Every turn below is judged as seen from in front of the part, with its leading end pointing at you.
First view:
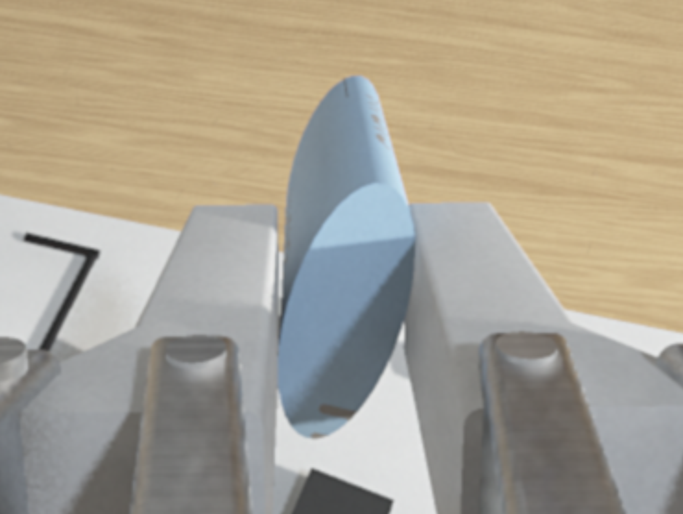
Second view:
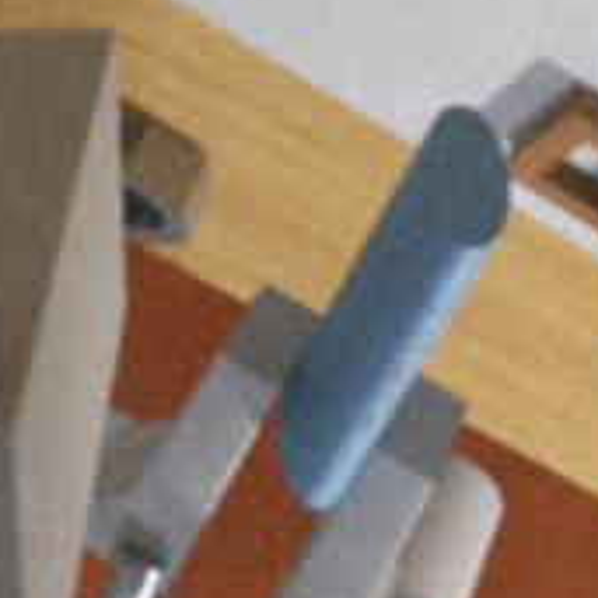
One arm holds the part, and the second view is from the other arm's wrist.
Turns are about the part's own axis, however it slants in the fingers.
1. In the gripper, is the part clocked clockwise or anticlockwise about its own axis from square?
Anticlockwise
